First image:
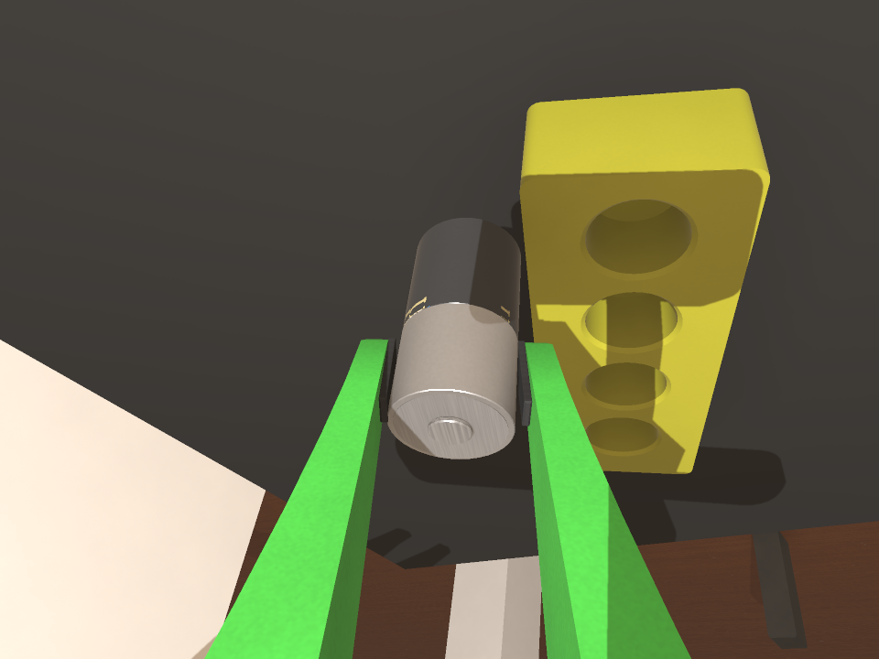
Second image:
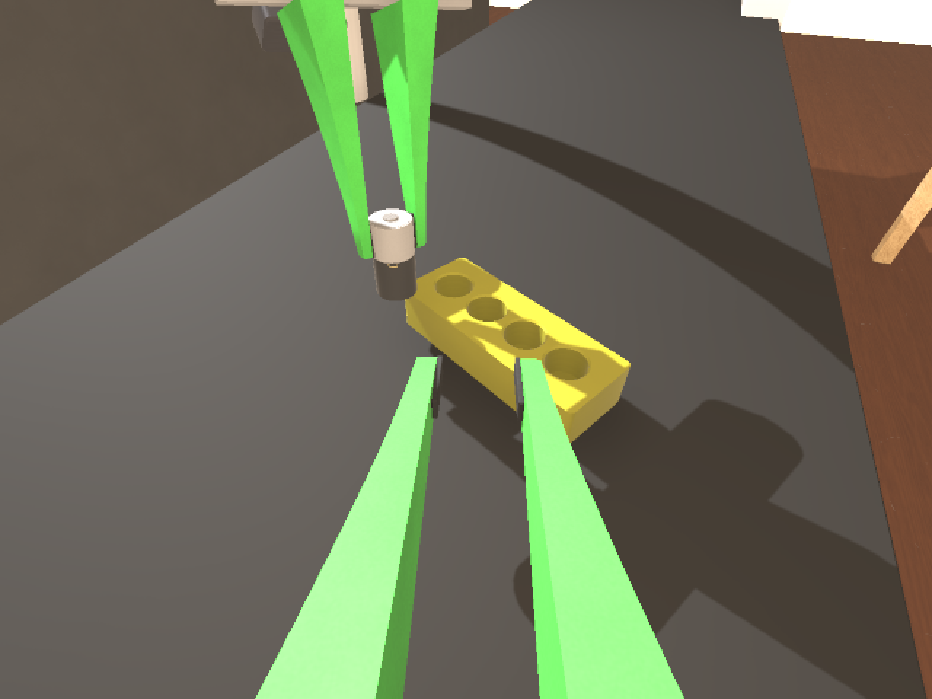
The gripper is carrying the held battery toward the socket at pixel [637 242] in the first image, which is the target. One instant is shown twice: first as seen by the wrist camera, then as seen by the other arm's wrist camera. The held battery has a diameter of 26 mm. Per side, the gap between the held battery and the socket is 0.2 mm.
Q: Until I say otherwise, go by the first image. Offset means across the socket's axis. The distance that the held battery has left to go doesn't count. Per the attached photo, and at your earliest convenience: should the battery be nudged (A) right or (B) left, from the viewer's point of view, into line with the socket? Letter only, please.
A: A
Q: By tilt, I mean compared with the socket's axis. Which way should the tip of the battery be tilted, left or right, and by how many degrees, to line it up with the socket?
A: Right, 2 degrees
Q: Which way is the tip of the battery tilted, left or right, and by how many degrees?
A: Left, 2 degrees
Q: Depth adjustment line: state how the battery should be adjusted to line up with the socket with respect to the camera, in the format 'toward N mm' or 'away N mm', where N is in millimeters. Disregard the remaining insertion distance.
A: away 5.5 mm
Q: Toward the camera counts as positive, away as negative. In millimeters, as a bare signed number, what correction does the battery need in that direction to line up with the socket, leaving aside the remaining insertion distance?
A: -5.5
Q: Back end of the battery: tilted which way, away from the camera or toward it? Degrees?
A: Toward the camera, 2°
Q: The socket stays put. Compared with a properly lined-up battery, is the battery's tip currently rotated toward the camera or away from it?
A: The tip is rotated 2° away from the camera.
